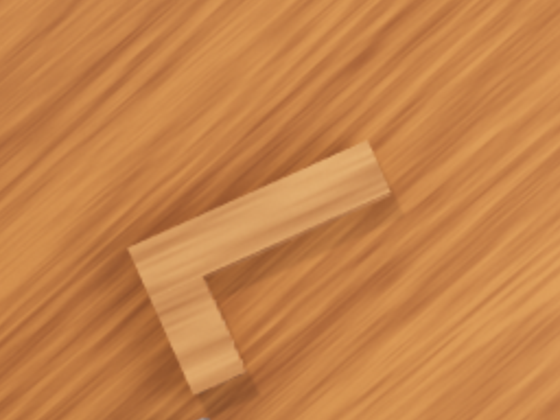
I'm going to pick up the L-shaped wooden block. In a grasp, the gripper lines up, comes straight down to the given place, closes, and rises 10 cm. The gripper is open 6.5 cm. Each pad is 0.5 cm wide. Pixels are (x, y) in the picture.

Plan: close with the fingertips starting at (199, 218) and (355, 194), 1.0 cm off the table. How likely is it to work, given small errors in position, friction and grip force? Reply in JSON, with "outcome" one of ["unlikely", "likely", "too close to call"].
{"outcome": "unlikely"}
